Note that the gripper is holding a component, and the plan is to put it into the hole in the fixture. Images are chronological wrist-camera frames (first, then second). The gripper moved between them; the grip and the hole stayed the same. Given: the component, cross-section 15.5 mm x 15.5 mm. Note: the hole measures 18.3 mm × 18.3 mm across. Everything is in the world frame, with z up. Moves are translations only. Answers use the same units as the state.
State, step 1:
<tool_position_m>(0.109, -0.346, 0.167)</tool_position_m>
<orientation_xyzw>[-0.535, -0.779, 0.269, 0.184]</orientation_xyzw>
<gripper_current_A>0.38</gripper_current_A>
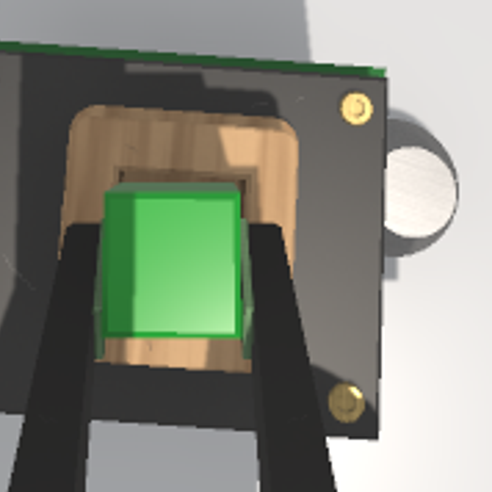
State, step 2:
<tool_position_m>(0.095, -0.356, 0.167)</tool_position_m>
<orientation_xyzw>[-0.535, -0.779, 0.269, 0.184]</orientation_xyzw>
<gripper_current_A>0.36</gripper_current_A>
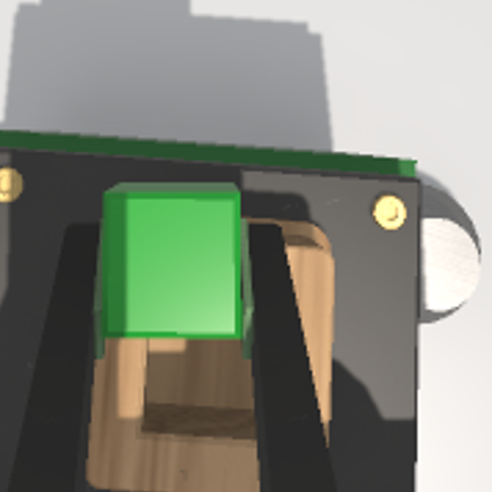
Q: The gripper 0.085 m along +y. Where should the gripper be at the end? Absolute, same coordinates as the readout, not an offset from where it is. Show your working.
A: Now at (0.095, -0.356, 0.167)
Move by (0.000, 0.085, 0.000)
x: 0.095 + 0.000 = 0.095
y: -0.356 + 0.085 = -0.271
z: 0.167 + 0.000 = 0.167
So: (0.095, -0.271, 0.167)

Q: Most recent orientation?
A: [-0.535, -0.779, 0.269, 0.184]

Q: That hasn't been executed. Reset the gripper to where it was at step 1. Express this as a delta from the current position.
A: (0.014, 0.010, 0.000)
